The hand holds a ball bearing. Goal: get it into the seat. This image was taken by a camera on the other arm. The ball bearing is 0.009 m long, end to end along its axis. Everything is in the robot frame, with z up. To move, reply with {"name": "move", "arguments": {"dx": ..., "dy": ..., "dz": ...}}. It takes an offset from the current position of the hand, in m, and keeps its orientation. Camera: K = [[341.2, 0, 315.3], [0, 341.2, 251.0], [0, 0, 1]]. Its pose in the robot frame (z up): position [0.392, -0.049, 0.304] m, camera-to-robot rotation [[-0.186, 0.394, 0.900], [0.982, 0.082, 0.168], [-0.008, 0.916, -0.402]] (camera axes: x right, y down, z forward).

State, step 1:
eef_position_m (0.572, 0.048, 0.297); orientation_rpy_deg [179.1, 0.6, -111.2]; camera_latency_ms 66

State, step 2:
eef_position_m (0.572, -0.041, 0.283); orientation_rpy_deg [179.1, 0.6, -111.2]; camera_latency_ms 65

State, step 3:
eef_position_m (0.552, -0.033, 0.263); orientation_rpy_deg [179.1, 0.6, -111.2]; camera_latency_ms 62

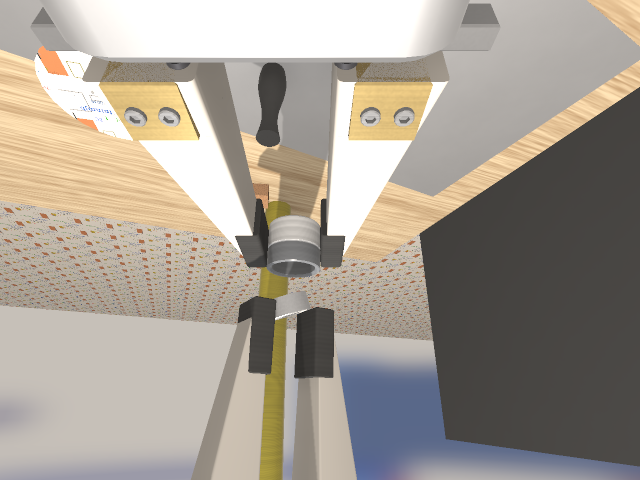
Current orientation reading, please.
[179.1, 0.6, -111.2]
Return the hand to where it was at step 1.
{"name": "move", "arguments": {"dx": 0.020, "dy": 0.081, "dz": 0.034}}
